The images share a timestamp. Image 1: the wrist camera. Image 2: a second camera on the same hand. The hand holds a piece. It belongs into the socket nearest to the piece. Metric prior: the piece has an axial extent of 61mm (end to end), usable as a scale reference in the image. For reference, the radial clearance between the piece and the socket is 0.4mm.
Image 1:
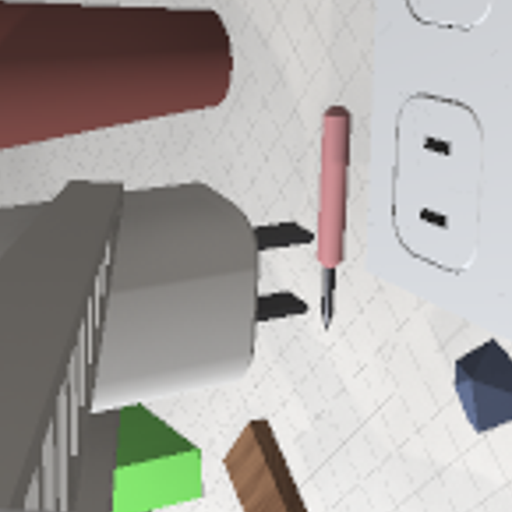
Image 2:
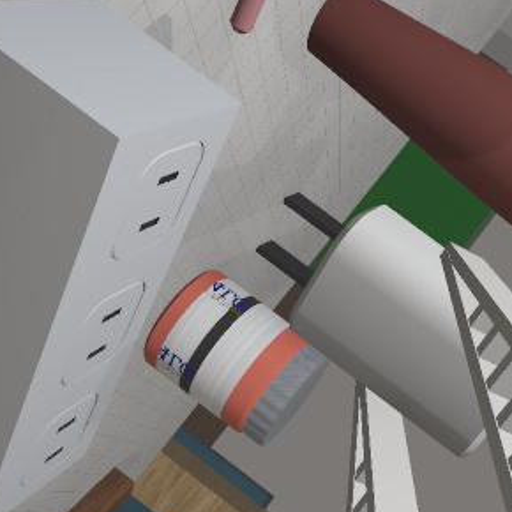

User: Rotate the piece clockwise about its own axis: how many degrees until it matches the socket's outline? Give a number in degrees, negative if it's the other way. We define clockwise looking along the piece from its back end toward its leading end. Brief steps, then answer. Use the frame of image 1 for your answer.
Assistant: Across its leading end, its midline runs from [299, 305] to [305, 227]
Matched to the socket, that would run from [301, 306] to [303, 226]
So it's rolled about 5° clockwise
=> -5

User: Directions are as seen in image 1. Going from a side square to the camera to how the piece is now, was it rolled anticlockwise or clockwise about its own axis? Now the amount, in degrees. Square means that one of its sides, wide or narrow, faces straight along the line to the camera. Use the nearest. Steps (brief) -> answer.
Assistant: Across its leading end, its midline runs from [299, 305] to [305, 227]
Square to the camera, that would run from [309, 308] to [295, 225]
So it's rolled about 26° clockwise
=> clockwise, 26°

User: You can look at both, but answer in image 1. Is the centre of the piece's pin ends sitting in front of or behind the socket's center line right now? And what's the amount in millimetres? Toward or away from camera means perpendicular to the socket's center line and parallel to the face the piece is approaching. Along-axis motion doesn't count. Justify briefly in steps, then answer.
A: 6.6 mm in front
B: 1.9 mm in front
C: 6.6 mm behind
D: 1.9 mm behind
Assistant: Image 1: leading end at [302, 266], socket at [435, 182]
Image 2: leading end at [276, 221], socket at [158, 201]
Let g be the gap along the axis, d the offset away from image 1's camera, and s the offset downward in image 1
s ≈ 10.6 mm
In image 1 it looks 23.4 mm out along the axis: 0.8 g + 0.61 d - 0.02 s = 23.4
In image 2 it looks -11.6 mm across the axis (down is positive): -0.8 d - 0.6 s = -11.6
Solving: g = 24.5 mm, d = 6.6 mm
=> C

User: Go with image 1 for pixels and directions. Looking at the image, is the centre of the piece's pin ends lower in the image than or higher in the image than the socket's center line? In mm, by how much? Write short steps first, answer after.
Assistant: Leading end at [302, 266], socket at [435, 182]
Gap along the axis ≈ 24.8 mm
Pushed straight in, it lands at [422, 246]
Its miss has a component of 61.1 px toward the bottom of the picture
Scale that way ≈ 5.74 px/mm
Offset = 61.1 / 5.74 = 10.6 mm
=> lower, 10.6 mm

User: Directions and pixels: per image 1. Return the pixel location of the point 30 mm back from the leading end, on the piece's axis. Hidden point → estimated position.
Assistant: [139, 294]

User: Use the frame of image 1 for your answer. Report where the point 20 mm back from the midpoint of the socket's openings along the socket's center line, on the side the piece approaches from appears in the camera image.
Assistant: [337, 196]

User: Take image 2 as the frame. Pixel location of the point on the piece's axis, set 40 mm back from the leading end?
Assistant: [427, 334]

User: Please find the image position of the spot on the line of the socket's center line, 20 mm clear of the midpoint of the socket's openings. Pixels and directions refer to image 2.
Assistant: [230, 255]

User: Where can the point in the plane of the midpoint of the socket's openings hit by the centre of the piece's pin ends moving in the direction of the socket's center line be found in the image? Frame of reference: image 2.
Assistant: [184, 153]

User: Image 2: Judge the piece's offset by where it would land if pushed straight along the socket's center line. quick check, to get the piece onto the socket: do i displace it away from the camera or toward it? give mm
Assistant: away from the camera, 4.2 mm

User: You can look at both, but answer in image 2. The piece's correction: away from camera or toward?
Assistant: Away from the camera.
